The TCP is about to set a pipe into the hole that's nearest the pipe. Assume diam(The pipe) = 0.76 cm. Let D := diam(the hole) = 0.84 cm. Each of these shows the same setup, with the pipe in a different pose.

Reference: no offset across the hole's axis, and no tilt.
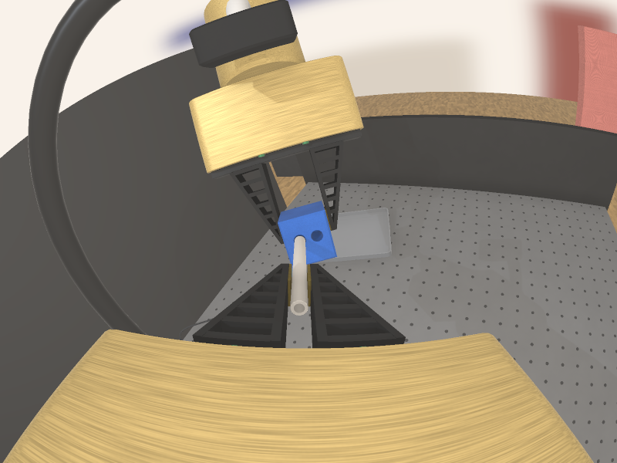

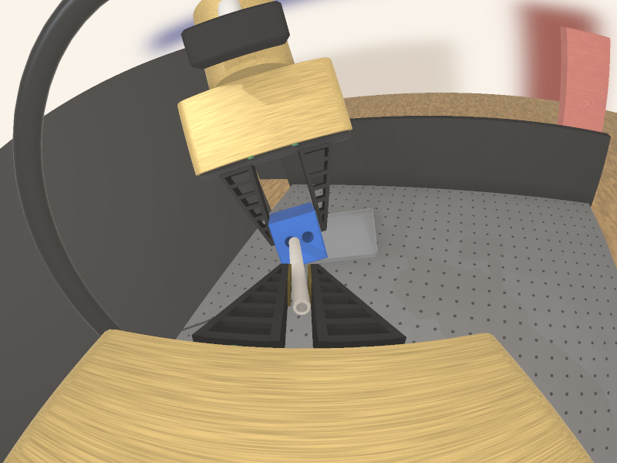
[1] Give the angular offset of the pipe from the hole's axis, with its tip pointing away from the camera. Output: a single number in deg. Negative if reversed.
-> 0
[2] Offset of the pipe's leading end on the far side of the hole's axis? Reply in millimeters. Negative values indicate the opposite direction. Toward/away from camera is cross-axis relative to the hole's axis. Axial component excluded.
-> 0.0
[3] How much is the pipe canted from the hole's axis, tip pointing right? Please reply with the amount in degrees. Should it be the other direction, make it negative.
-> 0
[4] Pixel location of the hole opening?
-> (290, 242)
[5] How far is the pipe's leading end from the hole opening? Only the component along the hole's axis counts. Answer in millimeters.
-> 1.1 mm
